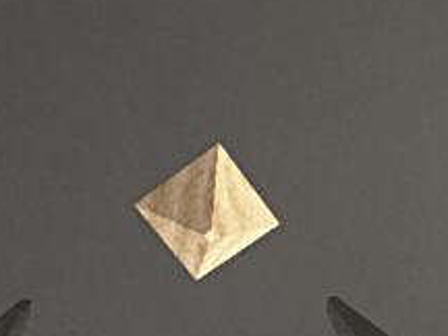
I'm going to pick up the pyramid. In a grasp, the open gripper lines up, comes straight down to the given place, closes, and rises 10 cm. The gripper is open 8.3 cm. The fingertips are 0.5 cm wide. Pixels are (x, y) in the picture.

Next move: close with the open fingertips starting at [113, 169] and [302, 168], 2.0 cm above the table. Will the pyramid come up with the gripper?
No.
